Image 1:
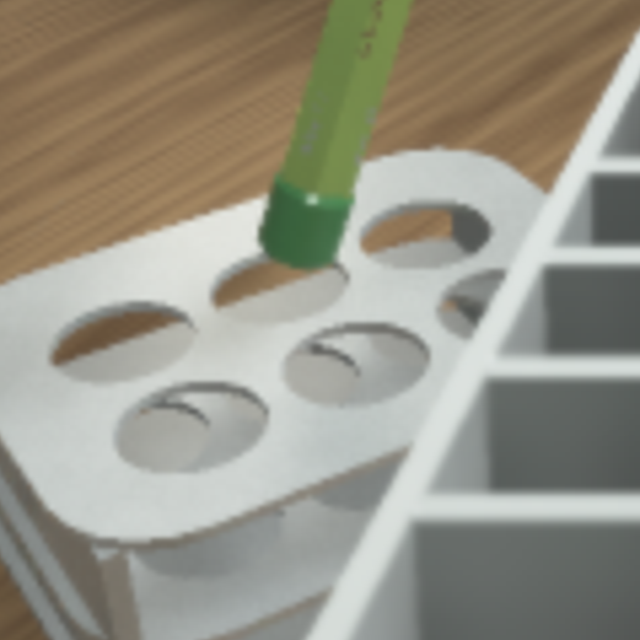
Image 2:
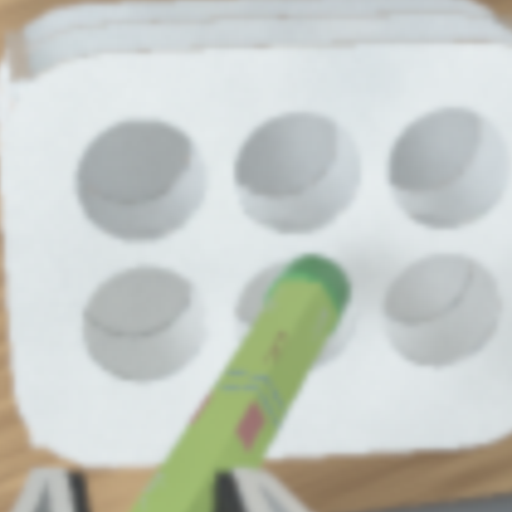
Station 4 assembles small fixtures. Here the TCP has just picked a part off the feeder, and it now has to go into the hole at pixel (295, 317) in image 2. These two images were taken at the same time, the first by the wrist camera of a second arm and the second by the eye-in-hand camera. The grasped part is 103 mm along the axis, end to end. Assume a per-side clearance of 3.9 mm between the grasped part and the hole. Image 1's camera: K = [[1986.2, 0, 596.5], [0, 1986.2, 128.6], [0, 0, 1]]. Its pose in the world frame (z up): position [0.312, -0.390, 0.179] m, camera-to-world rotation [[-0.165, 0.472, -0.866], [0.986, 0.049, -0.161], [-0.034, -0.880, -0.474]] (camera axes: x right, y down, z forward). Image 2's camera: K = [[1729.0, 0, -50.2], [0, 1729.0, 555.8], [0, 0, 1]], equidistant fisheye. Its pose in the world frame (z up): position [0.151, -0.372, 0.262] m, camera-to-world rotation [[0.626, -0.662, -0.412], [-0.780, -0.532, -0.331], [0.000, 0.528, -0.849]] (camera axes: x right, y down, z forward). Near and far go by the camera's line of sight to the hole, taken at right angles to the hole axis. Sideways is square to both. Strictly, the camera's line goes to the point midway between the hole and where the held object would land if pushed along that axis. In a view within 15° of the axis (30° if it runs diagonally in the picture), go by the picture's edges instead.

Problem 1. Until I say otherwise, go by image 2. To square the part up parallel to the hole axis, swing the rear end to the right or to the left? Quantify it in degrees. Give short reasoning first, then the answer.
Leading end at (315, 287)
50 mm back along its center line: (228, 435)
If it were straight, that would be at (399, 467)
The difference has a component of 142.7 px to the left
At about 9.08 px/mm, that's 142.7 / 9.08 = 15.7 mm
Its rear end leans asin(15.7 / 50) = 18° that way, so its leading end points to the right
So: Right, 18 degrees
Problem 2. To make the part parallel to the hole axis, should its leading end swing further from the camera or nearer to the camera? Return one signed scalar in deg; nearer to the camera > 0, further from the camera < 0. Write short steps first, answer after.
Leading end at (315, 287)
50 mm back along its center line: (228, 435)
If it were straight, that would be at (399, 467)
The difference has a component of 81.3 px nearer to the camera
At about 7.88 px/mm, that's 81.3 / 7.88 = 10.3 mm
Its rear end leans asin(10.3 / 50) = 12° that way, so its leading end points further from the camera
So: 12
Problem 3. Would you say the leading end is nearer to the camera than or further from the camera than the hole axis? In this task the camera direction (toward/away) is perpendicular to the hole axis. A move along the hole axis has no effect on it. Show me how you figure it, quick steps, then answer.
Image 2: leading end at (315, 287), hole at (295, 317)
Image 1: leading end at (294, 254), hole at (279, 285)
Let g be the gap along the axis, d the offset away from image 2's camera, and s the offset to the right in image 2
s ≈ 4.2 mm
In image 2 it looks -2.6 mm out along the axis: 0.44 g + 0.9 d - 0.02 s = -2.6
In image 1 it looks 3.6 mm out along the axis: 0.85 g + 0.37 d - 0.37 s = 3.6
Solving: g = 9.2 mm, d = -7.3 mm
So: Nearer
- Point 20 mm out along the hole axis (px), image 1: (262, 150)
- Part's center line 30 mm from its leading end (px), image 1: (361, 33)
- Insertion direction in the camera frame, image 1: [0.03, 0.88, 0.47]
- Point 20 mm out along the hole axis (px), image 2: (322, 379)
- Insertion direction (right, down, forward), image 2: [0.00, -0.53, 0.85]
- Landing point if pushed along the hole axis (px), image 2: (302, 261)
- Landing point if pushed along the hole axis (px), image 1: (302, 317)
